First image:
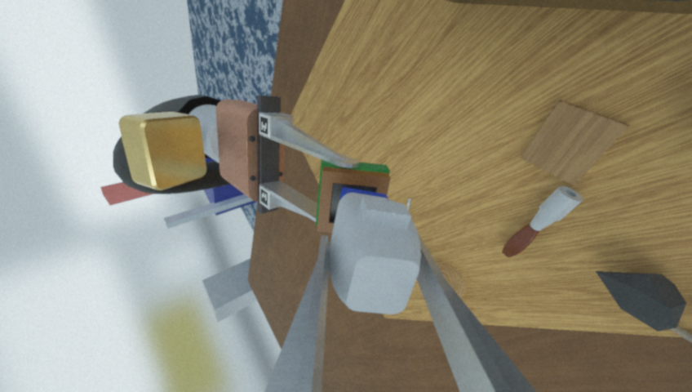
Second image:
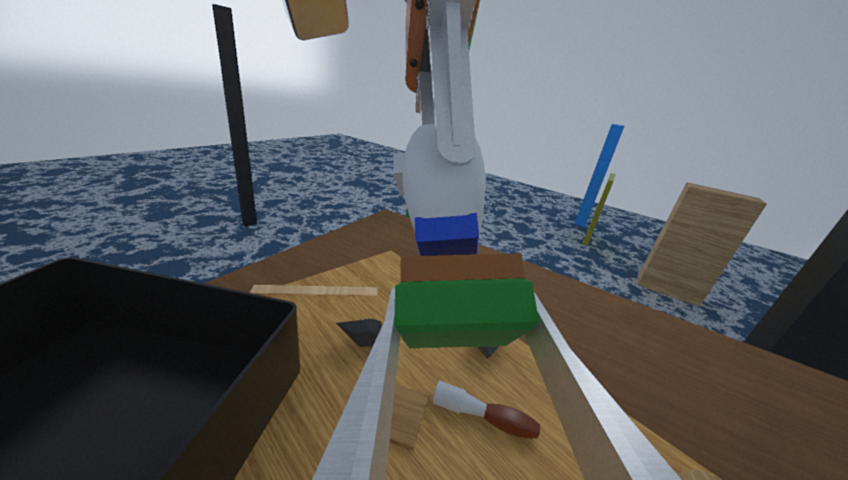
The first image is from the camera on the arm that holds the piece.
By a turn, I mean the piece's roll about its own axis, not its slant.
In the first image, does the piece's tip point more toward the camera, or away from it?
Away

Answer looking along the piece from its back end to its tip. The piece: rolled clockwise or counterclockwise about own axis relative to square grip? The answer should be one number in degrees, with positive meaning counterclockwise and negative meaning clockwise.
-14

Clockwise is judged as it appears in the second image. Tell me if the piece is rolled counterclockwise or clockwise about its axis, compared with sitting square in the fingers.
Counterclockwise

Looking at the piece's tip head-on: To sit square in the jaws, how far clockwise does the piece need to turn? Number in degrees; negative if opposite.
+14

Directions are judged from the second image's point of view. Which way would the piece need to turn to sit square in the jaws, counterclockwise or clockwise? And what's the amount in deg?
14° clockwise
